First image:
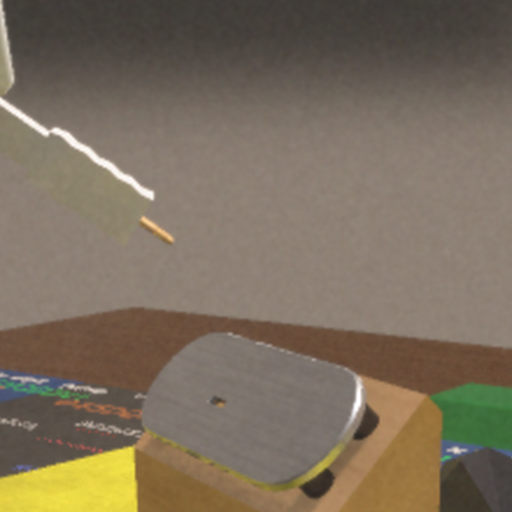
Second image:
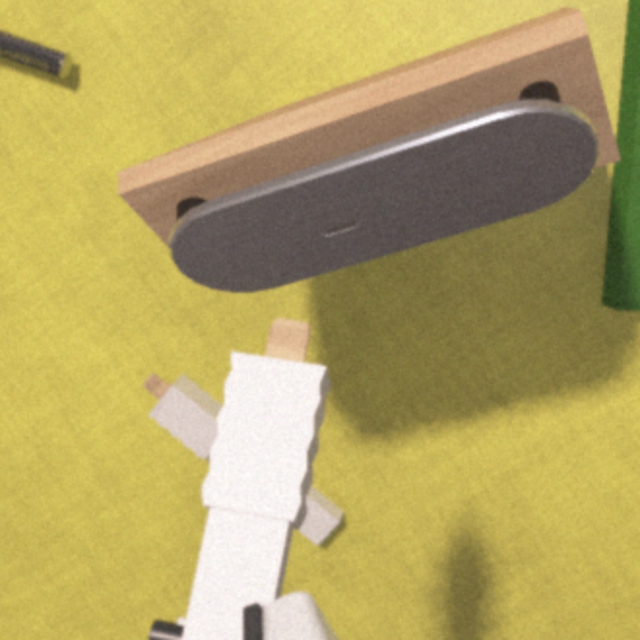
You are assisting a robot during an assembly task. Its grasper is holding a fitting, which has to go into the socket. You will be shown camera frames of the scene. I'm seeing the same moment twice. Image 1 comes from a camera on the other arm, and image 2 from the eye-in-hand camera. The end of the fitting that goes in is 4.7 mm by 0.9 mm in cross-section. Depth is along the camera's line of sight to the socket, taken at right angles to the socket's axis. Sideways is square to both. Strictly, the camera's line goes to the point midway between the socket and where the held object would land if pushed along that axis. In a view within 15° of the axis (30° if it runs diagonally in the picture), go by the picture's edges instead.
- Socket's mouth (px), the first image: (217, 401)
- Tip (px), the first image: (172, 241)
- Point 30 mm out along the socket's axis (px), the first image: (85, 275)
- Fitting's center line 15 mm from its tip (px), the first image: (87, 184)
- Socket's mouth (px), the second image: (340, 229)
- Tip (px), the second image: (292, 321)
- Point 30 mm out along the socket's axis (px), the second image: (364, 426)
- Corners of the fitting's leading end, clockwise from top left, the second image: (276, 317), (307, 322), (308, 324), (277, 319)
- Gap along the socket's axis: 21.3 mm
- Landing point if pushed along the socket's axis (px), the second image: (279, 179)
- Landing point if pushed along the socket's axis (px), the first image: (259, 332)
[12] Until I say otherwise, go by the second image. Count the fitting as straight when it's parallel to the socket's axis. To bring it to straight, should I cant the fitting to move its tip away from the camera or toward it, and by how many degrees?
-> Tip away from the camera, 13°
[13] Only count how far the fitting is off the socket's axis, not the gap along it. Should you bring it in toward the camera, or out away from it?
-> Out away from it
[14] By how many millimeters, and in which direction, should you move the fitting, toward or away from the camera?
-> 12.2 mm away from the camera
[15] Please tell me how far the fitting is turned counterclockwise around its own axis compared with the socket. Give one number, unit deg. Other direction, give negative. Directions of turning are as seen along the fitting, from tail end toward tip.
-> -18
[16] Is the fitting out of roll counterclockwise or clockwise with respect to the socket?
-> Clockwise
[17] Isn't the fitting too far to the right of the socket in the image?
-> No
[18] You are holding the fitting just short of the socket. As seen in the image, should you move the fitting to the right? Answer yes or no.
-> Yes
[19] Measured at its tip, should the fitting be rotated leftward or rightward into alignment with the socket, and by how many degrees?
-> Leftward, 16°
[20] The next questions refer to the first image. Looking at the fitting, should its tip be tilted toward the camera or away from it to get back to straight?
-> away
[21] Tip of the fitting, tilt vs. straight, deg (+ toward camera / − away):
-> 18°
